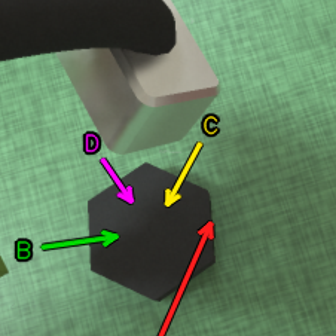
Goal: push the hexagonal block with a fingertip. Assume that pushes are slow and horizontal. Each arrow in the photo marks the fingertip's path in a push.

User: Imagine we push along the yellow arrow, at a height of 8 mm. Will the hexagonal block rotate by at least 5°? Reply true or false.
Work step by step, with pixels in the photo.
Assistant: The push goes from (199, 144) to (167, 204).
In the photo, it goes mostly down.
The center of mass is at (152, 232).
The push's line passes through the center of mass.
Pushing down, through the center of mass, slides it with almost no turn.
Answer: false
